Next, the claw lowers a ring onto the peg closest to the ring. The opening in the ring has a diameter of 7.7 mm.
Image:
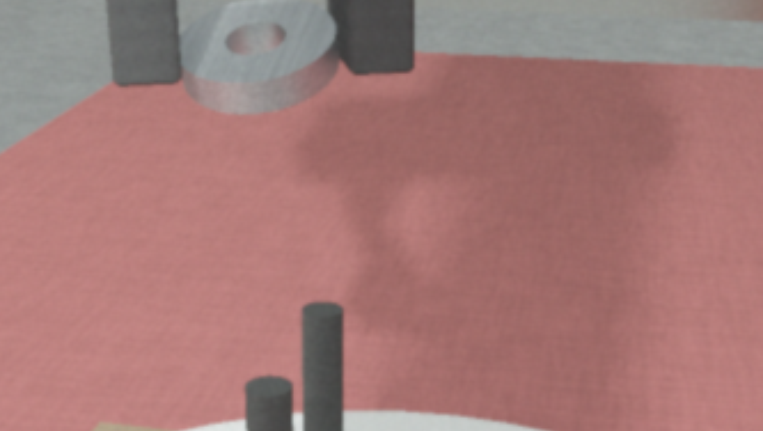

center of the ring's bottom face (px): (261, 70)
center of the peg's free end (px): (268, 385)
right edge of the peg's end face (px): (293, 385)
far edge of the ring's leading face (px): (257, 30)
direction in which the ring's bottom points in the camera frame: [0.10, 0.74, 0.66]
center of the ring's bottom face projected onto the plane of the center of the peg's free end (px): (269, 387)
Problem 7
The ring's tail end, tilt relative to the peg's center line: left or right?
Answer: left
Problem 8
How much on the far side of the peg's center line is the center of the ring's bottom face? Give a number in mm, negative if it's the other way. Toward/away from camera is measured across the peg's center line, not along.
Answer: -1
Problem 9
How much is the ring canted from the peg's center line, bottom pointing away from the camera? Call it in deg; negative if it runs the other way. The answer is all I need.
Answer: 19
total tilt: 21°
